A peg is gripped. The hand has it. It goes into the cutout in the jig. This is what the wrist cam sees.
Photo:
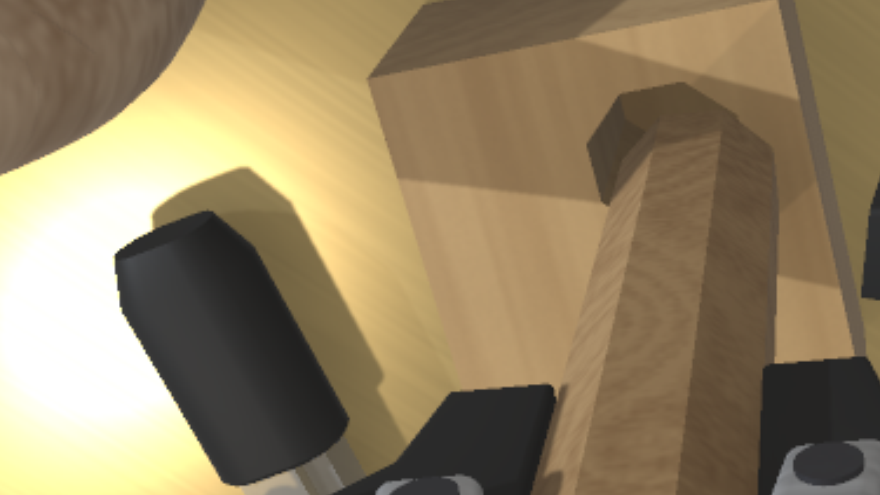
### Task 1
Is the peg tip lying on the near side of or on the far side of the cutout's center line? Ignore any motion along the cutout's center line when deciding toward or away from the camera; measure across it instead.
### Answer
Far side
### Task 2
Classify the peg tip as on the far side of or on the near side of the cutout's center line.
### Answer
Far side
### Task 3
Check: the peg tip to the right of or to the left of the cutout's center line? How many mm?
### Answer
Right, 4 mm
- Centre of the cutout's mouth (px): (669, 159)
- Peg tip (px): (701, 183)
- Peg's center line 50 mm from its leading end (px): (666, 422)
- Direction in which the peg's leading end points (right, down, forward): [-0.03, -0.35, 0.94]
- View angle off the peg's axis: 22°
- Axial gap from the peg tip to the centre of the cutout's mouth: 0 mm
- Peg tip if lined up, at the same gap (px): (669, 159)
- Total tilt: 0°
